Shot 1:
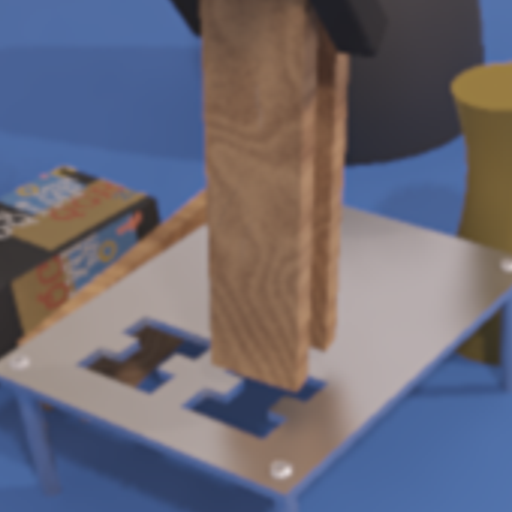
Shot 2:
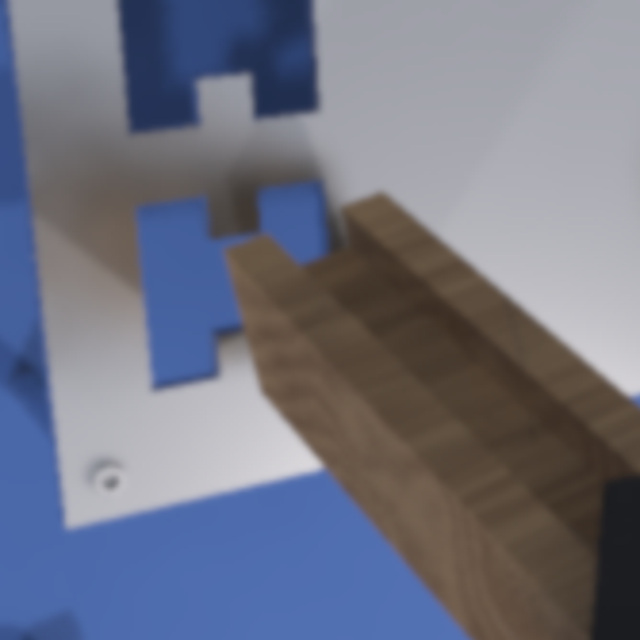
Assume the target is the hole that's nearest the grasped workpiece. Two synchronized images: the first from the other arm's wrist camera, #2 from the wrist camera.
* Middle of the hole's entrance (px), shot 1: [255, 394]
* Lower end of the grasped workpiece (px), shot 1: [274, 354]
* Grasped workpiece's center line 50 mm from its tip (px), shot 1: [276, 167]
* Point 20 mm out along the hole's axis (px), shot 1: [244, 321]
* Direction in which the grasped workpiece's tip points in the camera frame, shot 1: [-0.09, 0.78, 0.62]
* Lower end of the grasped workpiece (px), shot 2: [318, 289]
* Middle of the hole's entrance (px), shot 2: [239, 284]
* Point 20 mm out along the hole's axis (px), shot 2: [300, 328]
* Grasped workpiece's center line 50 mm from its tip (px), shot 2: [509, 479]
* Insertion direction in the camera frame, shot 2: [-0.56, -0.25, 0.79]
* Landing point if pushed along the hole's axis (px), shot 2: [298, 276]
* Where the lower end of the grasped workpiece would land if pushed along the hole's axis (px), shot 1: [277, 377]
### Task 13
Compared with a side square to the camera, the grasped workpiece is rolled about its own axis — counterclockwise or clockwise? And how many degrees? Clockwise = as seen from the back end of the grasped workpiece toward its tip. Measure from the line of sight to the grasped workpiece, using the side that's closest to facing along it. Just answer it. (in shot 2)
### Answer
Clockwise, 27 deg
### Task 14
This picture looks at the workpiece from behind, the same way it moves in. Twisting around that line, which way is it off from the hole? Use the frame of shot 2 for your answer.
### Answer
Counterclockwise.
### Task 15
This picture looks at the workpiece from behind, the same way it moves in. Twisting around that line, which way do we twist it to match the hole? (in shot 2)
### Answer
Clockwise.
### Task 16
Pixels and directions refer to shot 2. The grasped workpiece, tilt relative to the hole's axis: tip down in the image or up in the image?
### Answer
Up
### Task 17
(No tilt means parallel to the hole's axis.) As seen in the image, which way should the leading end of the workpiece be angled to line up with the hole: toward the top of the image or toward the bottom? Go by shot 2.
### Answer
bottom
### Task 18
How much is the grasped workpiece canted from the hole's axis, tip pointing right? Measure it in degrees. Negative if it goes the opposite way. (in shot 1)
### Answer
-6
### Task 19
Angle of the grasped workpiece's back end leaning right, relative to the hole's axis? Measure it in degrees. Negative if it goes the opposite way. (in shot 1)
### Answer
6
